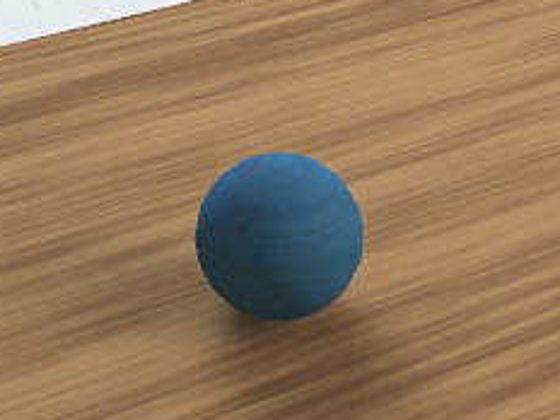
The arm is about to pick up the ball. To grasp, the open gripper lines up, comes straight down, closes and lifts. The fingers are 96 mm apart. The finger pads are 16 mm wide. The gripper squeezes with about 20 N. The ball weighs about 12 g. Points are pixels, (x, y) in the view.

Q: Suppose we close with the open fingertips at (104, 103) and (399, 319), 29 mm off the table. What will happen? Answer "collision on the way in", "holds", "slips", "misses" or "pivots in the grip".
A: slips
